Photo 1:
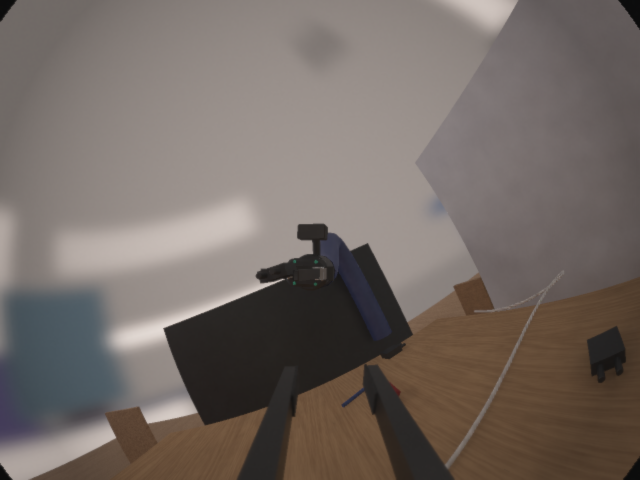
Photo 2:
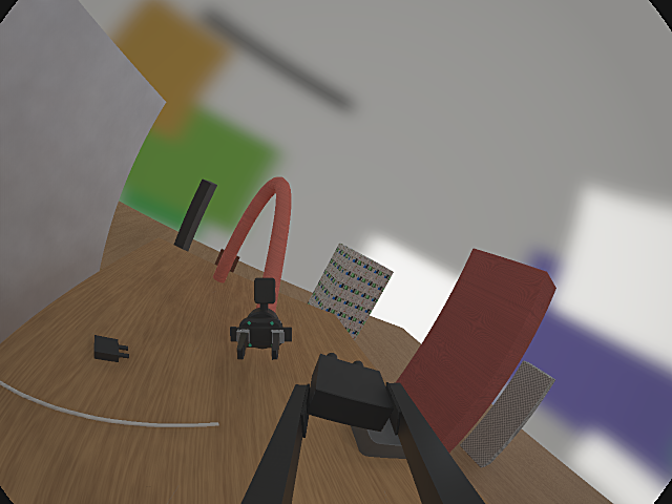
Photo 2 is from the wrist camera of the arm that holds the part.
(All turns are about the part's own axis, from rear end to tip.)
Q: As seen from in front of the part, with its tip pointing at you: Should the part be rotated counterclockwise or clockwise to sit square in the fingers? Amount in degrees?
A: clockwise, 19 degrees
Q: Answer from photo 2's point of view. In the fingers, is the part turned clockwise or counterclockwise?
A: clockwise
